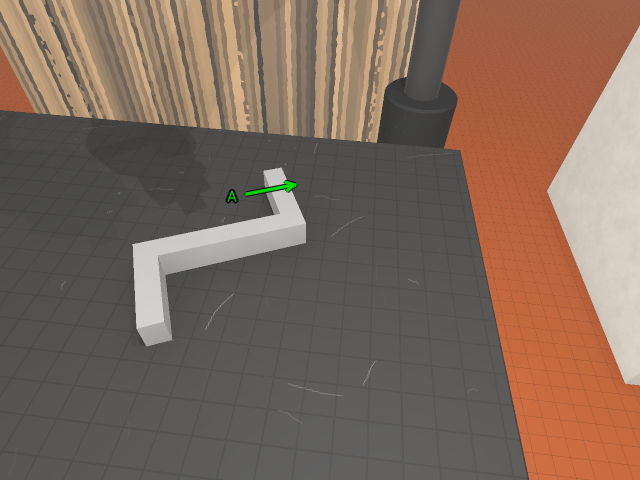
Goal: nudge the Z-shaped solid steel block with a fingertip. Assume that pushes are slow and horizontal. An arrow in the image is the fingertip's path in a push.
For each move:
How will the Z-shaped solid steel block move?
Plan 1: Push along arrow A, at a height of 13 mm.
It slides, and turns clockwise by about 10° (seen from above).
